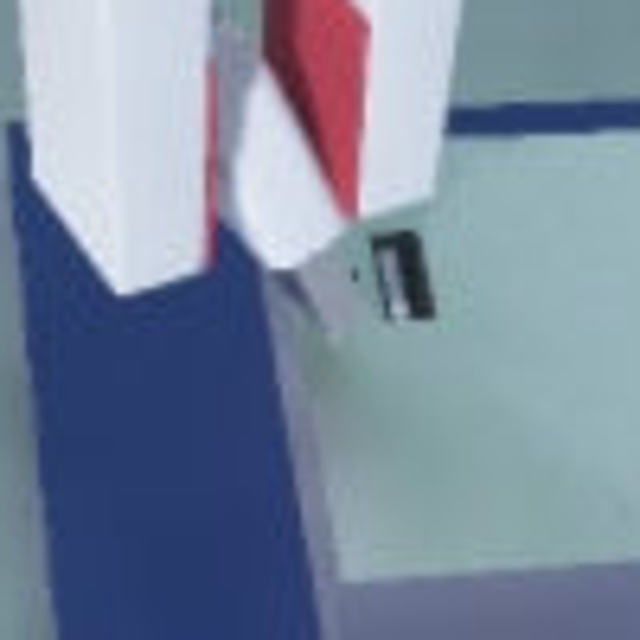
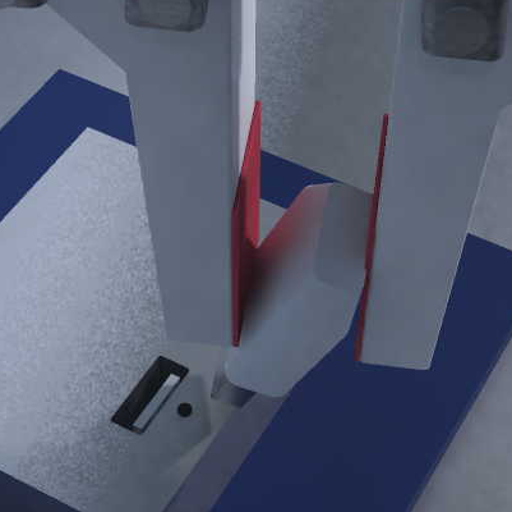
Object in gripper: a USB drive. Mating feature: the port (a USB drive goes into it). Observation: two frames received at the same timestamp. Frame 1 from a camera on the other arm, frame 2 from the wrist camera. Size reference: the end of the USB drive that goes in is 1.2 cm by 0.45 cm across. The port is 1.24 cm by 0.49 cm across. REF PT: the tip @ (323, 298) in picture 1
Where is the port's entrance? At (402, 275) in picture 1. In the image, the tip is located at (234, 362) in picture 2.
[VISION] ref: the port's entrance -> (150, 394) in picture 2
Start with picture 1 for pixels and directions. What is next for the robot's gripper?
Tilt the USB drive's top 24° right, pivoting on its tip. Turn it 21° clockwise, as seen from its top. Shift the USB drive 7.1 mm right and 8.7 mm away from the camera. Then slide it straight in.
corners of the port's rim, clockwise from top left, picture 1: (367, 233), (418, 230), (438, 319), (386, 322)
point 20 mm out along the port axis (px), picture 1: (416, 115)
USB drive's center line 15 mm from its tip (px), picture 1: (262, 185)
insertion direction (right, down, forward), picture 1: [-0.15, 0.73, 0.67]
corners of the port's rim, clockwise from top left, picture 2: (159, 354), (190, 369), (141, 436), (109, 420)
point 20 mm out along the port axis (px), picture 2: (141, 296)
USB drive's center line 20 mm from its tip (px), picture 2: (288, 300)
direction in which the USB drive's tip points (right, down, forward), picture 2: [-0.32, 0.33, 0.89]
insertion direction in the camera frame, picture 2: [0.00, 0.58, 0.82]
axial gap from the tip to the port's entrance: 4.4 mm
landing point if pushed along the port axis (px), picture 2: (234, 382)
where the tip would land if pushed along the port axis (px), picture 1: (321, 332)
